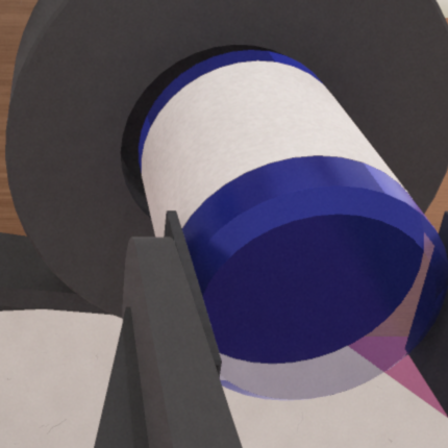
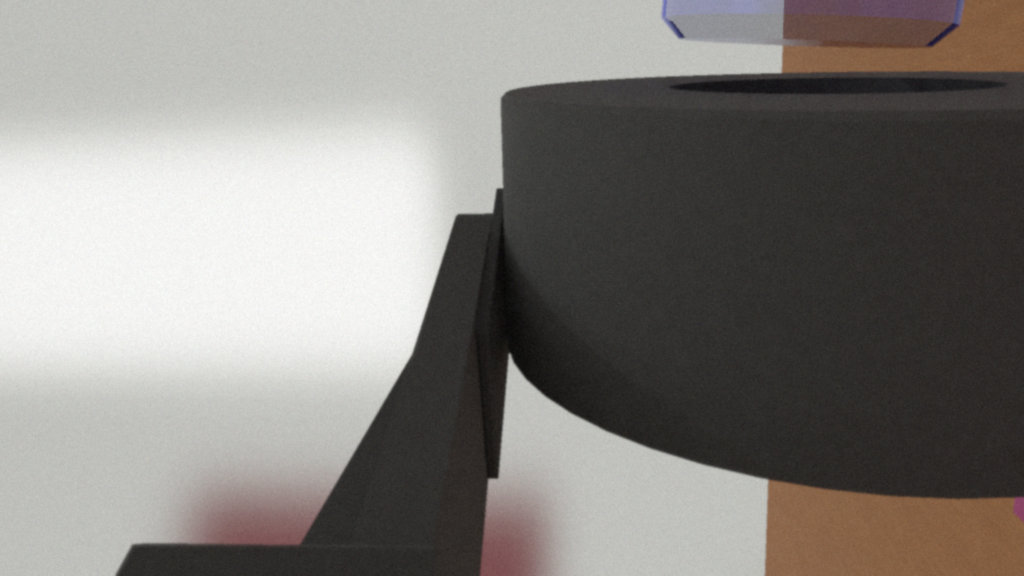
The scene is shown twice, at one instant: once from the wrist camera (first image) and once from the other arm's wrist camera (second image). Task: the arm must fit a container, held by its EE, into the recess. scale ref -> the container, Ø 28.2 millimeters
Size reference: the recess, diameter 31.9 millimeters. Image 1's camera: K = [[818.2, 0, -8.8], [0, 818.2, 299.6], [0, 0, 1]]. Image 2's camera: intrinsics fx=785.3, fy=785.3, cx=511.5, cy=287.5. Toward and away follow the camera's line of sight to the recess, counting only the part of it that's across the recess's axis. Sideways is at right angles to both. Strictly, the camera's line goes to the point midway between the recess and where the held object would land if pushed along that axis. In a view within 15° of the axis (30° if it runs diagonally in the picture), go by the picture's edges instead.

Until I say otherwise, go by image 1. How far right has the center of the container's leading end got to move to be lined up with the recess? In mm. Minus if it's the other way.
-2

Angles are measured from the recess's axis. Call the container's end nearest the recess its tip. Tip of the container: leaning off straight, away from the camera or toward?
Toward

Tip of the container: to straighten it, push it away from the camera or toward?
Away

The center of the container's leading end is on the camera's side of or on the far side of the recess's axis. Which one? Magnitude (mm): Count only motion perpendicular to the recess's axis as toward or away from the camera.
camera's side, 3 mm
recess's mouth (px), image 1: [224, 148]
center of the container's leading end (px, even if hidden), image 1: [233, 139]
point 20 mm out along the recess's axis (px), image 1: [251, 204]
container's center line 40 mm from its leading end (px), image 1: [304, 294]
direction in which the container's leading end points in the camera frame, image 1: [0.04, -0.58, 0.81]
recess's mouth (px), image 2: [827, 84]
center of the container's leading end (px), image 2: [799, 43]
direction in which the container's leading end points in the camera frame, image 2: [-0.04, 0.96, 0.28]
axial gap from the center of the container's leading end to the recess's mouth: 4 mm
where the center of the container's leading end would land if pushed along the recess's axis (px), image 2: [796, 85]
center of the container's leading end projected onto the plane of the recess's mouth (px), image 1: [227, 129]
